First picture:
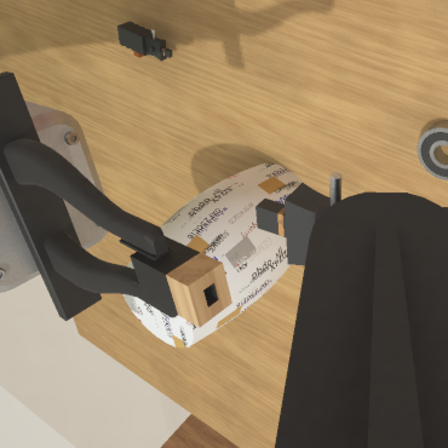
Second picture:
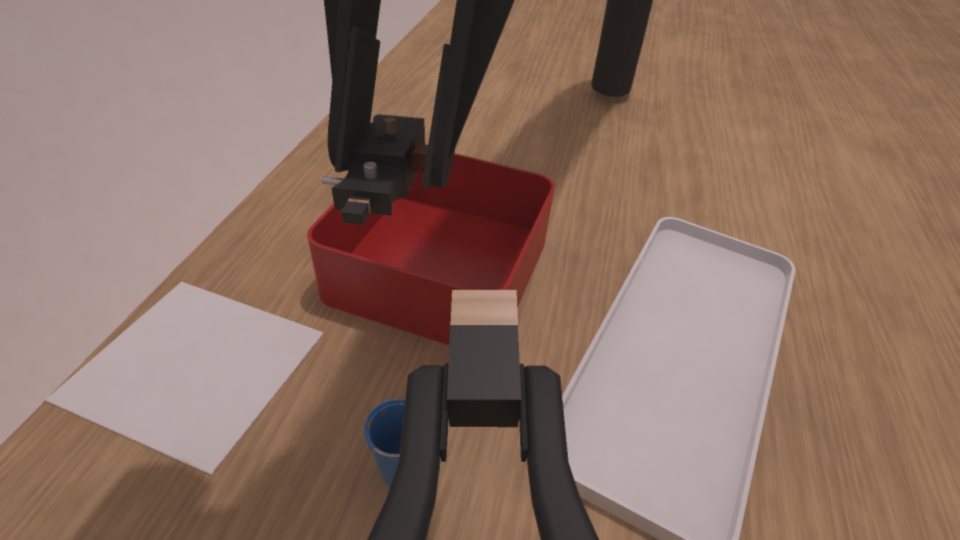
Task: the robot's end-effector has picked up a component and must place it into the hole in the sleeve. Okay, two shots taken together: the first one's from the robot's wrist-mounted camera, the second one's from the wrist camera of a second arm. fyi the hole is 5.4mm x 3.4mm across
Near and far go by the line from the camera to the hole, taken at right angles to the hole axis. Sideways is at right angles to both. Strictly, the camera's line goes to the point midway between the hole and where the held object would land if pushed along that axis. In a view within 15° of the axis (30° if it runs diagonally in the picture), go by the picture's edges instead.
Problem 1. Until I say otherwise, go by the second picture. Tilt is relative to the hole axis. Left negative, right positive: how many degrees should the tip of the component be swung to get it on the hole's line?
10°
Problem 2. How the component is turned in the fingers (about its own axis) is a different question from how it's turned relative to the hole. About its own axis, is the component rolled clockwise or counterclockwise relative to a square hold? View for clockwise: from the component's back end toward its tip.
clockwise
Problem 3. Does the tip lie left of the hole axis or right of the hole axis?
left
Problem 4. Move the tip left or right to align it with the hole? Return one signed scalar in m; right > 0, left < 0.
0.0308
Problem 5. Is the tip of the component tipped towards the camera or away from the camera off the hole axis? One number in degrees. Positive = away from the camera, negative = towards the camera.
-10
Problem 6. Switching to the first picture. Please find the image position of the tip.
(260, 212)
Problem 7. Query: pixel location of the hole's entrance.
(211, 295)
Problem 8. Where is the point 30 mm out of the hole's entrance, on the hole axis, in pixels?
(302, 343)
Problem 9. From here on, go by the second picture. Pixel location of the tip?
(351, 218)
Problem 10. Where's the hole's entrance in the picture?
(484, 306)
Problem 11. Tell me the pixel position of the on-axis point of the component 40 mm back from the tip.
(396, 143)
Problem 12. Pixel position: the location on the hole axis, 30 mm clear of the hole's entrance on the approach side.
(484, 206)
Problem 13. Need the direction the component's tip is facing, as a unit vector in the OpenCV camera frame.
[-0.14, 0.62, -0.78]
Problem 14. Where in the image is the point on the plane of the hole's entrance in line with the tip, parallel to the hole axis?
(332, 303)
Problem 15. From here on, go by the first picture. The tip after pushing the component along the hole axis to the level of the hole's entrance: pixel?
(179, 183)
